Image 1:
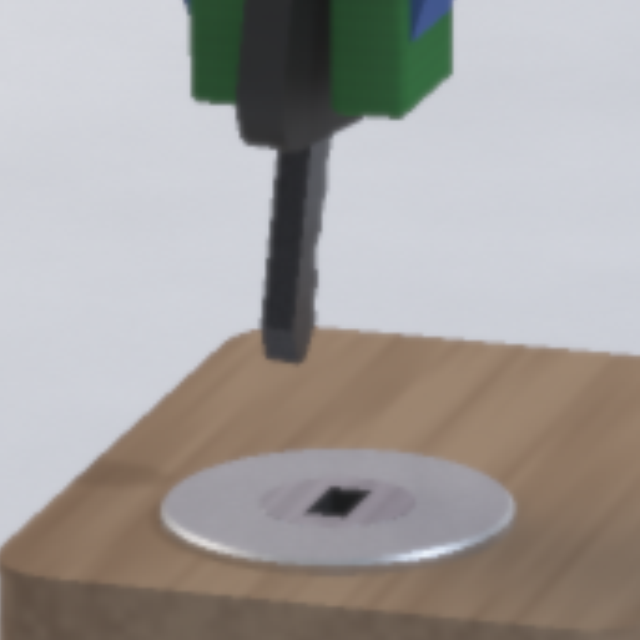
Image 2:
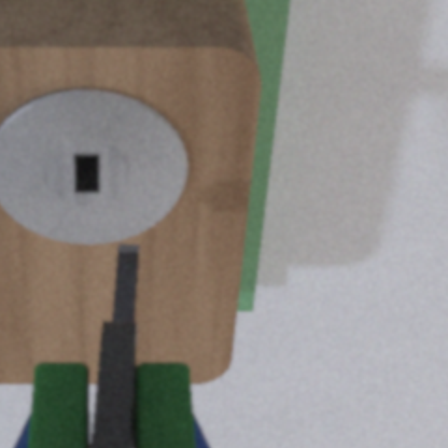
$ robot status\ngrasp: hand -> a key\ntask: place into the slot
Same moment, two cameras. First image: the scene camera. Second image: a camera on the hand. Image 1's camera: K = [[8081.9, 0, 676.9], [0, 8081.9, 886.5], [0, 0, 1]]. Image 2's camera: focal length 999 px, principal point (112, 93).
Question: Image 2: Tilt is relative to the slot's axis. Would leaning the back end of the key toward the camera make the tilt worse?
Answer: No
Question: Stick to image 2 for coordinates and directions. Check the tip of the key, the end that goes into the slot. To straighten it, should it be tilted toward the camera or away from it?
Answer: Away from it
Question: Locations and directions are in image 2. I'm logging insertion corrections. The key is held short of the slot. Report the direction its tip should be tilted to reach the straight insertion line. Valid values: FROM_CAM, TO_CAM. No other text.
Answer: FROM_CAM
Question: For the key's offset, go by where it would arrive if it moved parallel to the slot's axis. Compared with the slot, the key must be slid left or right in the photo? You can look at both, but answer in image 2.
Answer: Left
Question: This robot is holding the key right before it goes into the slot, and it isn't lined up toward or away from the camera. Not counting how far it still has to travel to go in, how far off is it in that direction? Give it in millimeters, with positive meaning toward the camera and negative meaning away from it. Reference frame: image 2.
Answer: -5 mm
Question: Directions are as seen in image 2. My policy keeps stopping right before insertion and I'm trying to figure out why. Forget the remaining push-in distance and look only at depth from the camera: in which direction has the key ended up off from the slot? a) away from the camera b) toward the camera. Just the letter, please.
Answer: a
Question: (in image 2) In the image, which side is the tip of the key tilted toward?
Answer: Right
